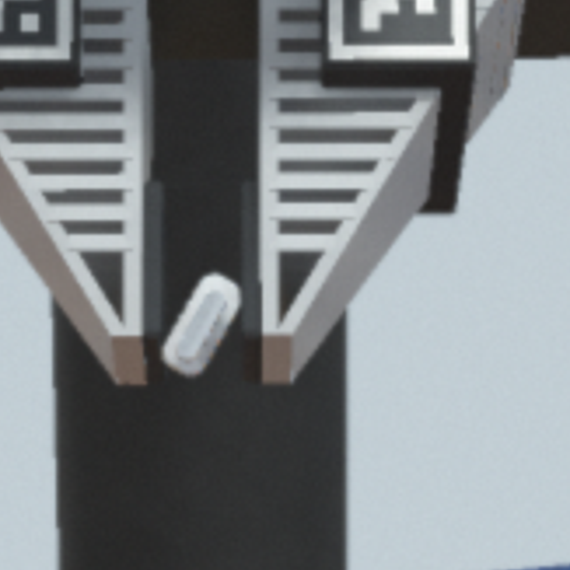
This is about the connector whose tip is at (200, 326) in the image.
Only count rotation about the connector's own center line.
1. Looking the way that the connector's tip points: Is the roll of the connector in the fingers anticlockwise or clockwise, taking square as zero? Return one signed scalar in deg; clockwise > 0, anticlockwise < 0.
-30
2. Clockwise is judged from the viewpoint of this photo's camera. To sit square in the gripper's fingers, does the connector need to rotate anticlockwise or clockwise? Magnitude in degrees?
30° anticlockwise
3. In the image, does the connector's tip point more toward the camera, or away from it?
Toward
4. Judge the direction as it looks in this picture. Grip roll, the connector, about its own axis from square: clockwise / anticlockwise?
Clockwise
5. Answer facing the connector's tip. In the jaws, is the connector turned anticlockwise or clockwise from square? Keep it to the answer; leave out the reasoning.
Clockwise
